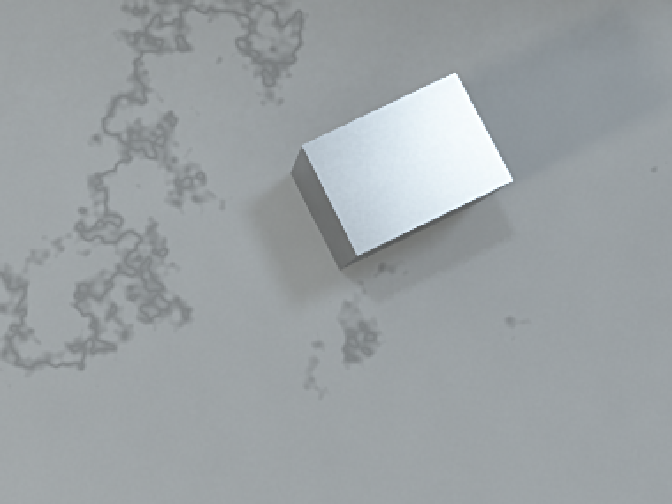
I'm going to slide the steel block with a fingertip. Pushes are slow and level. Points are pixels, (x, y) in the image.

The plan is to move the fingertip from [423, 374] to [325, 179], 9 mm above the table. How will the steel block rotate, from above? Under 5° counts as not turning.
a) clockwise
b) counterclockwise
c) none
a
